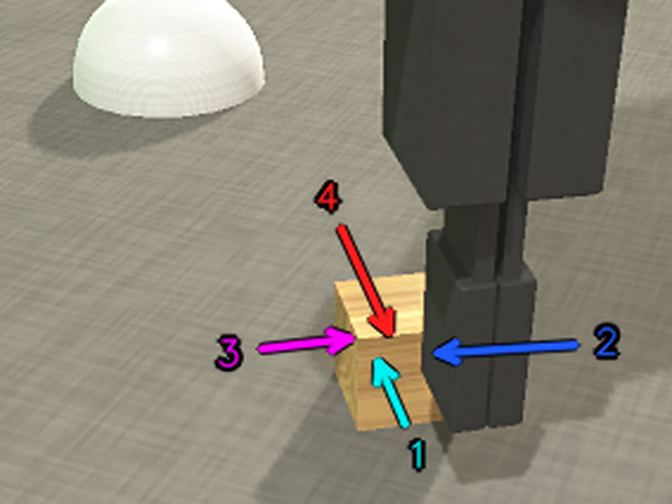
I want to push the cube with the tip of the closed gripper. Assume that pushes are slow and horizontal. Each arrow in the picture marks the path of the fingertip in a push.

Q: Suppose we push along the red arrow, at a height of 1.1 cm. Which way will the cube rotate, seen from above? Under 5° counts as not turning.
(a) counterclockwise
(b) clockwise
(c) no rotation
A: c
